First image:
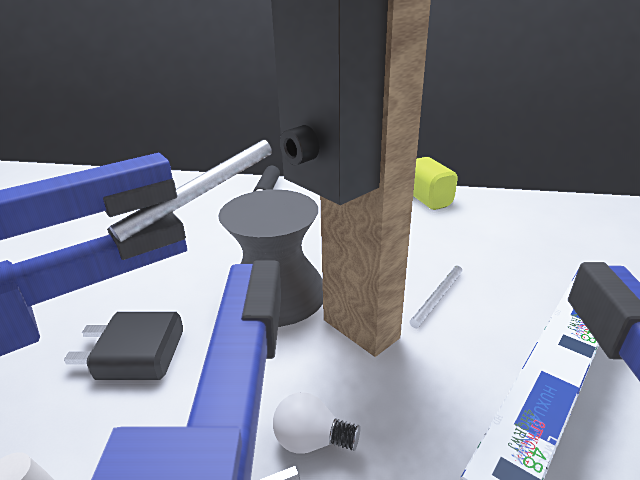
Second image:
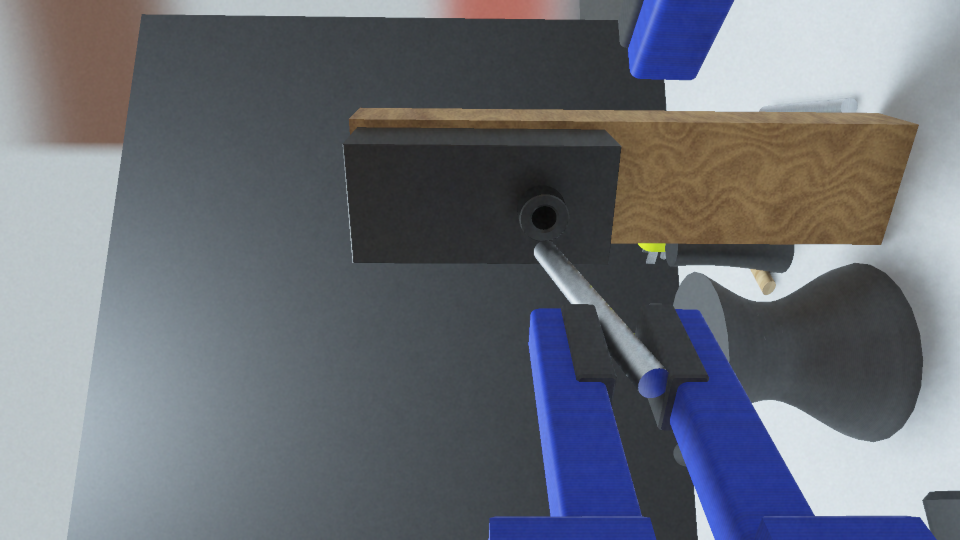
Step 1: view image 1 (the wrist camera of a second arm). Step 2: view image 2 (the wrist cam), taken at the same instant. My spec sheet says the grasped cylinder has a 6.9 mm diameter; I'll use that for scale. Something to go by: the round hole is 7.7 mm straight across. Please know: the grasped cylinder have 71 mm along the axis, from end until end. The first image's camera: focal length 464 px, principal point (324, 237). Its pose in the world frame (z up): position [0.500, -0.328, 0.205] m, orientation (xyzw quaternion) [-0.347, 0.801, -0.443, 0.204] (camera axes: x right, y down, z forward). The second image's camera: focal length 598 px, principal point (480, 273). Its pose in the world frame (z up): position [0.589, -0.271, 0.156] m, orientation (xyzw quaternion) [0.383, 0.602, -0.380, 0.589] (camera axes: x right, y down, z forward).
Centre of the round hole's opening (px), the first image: (290, 148)
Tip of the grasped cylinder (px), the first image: (266, 147)
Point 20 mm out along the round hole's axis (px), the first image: (251, 161)
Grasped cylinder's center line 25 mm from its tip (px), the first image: (219, 174)
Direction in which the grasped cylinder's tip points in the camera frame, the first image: [0.71, -0.53, 0.47]
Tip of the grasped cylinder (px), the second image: (544, 250)
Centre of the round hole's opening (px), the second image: (544, 218)
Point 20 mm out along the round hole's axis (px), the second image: (552, 243)
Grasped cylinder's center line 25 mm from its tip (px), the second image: (573, 285)
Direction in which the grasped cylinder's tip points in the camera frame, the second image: [-0.21, -0.40, 0.89]
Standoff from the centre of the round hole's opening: 7 mm
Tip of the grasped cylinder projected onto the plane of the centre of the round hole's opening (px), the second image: (542, 242)
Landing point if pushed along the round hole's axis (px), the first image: (279, 143)
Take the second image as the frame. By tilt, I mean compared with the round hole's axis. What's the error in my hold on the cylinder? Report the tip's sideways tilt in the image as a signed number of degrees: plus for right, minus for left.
-11°
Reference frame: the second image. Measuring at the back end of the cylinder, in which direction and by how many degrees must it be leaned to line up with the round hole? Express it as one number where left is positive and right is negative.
+11°
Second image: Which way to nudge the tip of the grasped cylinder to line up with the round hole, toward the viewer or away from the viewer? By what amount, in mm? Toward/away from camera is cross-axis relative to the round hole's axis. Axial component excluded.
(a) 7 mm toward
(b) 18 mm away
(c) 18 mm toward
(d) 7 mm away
a
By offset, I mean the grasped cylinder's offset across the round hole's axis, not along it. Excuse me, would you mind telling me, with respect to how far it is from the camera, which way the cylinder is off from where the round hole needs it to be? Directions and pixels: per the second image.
Too far from the camera
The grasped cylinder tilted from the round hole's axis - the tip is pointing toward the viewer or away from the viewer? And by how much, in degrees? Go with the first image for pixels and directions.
4° toward
